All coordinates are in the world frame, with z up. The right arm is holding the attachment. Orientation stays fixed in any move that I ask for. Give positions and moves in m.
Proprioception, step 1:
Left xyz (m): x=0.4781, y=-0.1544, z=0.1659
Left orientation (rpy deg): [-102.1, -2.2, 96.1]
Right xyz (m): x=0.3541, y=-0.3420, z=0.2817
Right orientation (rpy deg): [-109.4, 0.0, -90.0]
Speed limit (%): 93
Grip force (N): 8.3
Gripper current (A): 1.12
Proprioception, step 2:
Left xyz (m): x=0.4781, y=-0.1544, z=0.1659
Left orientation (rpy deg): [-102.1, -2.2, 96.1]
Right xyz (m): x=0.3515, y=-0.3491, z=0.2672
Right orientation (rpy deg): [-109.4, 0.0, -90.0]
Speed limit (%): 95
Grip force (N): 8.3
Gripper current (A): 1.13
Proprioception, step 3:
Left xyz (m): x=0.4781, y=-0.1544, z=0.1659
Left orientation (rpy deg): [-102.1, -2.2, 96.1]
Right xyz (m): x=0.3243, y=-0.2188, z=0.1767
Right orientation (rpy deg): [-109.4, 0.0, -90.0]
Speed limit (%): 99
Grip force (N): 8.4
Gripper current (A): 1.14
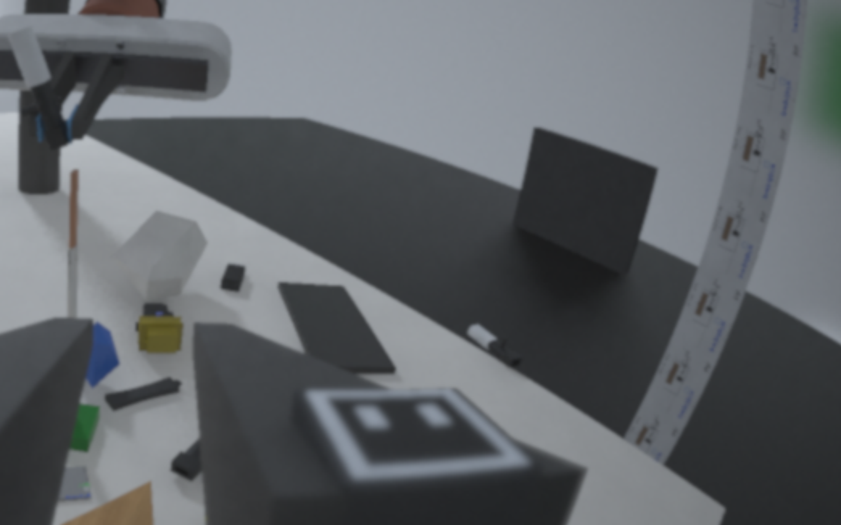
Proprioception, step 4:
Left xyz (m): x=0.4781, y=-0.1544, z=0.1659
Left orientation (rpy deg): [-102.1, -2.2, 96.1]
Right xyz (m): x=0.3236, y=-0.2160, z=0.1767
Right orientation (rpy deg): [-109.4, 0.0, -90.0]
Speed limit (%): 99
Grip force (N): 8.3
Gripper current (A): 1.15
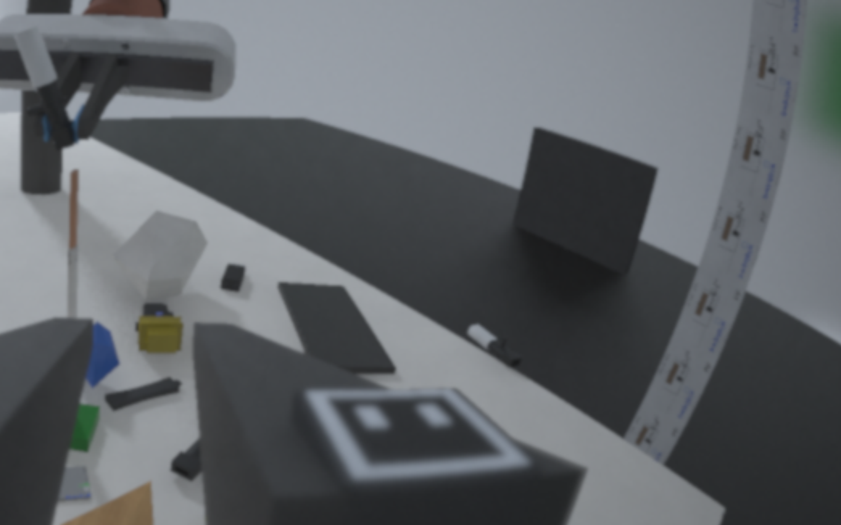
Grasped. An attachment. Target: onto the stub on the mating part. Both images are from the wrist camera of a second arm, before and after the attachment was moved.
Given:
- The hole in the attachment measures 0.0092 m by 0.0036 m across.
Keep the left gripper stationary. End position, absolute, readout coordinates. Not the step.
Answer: x=0.4781, y=-0.1544, z=0.1659
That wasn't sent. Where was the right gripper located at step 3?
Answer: x=0.3243, y=-0.2188, z=0.1767
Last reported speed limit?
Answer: 99%
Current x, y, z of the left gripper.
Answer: x=0.4781, y=-0.1544, z=0.1659
